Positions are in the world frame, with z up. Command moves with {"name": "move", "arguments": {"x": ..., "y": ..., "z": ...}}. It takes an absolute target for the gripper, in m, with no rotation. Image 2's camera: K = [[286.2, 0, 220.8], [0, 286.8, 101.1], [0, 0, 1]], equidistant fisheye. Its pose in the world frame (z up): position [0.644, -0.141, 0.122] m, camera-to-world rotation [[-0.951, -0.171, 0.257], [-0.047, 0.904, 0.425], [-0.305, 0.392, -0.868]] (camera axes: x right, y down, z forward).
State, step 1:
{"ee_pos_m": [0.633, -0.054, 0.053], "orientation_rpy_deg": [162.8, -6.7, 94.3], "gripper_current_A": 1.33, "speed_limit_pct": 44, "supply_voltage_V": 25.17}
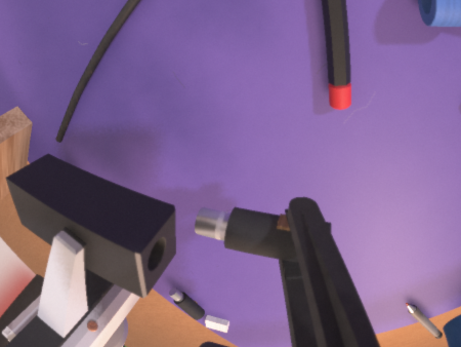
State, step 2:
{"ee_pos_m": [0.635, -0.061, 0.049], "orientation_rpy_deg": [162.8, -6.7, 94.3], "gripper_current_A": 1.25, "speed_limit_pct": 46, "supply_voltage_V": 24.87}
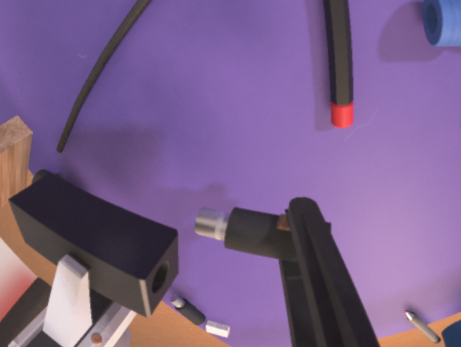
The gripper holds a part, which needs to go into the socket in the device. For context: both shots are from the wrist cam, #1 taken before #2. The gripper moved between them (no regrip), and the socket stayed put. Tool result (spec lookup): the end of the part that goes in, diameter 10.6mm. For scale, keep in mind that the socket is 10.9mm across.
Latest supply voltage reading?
24.87 V

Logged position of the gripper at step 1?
[0.633, -0.054, 0.053]
